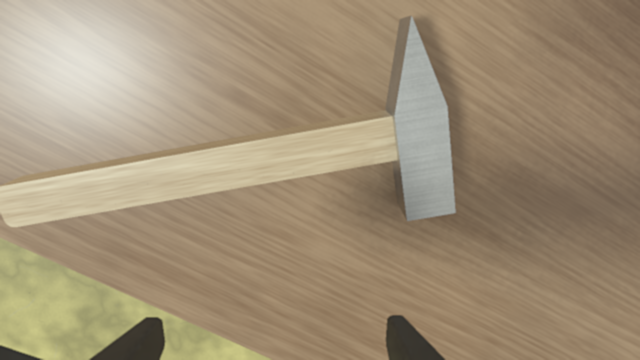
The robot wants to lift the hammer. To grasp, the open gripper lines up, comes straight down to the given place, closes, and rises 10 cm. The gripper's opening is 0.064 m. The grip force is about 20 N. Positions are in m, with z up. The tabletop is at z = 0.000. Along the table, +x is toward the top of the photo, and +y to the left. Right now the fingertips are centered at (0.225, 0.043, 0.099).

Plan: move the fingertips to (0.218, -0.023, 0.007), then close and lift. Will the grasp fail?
Yes.
